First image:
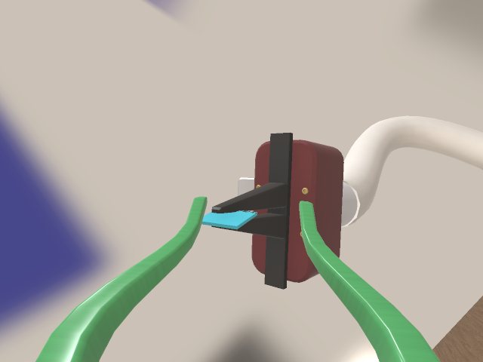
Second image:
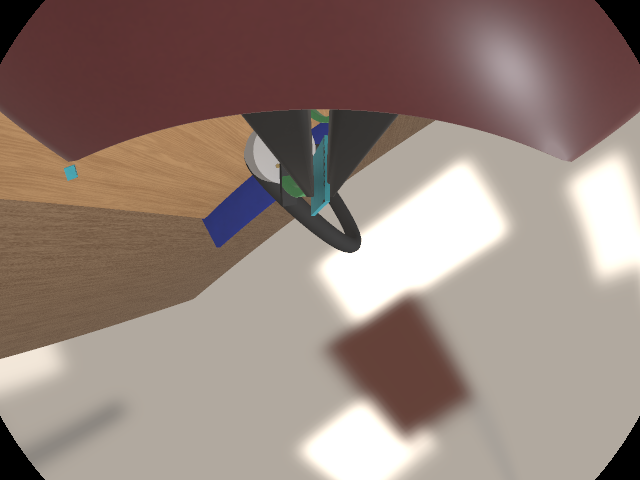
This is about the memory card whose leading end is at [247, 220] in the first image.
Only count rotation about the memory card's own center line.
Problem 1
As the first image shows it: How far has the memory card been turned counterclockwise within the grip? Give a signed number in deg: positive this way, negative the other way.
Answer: 16
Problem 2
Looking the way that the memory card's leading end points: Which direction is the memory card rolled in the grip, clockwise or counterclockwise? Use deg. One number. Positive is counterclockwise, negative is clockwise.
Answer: -16
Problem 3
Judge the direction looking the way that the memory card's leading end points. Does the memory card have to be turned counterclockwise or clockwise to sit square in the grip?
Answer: Counterclockwise
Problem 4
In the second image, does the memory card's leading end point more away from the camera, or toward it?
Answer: Away
